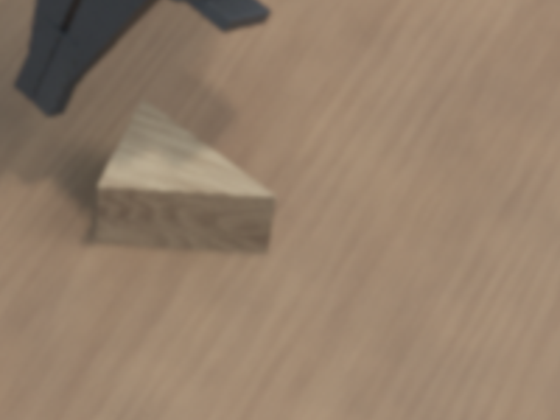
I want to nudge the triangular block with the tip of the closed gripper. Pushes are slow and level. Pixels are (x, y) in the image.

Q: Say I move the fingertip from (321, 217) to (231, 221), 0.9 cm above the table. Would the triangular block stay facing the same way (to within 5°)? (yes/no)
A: no

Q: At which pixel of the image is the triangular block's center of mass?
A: (170, 189)

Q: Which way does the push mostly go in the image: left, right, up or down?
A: left
